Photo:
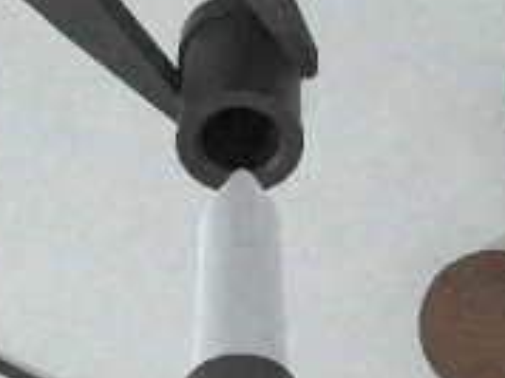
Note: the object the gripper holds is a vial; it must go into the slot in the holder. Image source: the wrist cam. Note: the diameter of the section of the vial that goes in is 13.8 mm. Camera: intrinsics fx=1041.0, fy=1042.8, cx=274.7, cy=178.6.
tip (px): (241,176)
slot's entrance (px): (239,144)
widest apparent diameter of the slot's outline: 80 px
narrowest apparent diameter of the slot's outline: 64 px
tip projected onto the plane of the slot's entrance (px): (243,112)
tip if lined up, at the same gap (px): (238,209)
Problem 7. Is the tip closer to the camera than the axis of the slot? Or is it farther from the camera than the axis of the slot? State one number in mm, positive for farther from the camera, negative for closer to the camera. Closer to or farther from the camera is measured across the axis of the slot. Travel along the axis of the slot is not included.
-8
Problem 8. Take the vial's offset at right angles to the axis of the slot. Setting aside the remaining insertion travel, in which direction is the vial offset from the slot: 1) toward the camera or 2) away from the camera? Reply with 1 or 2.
1
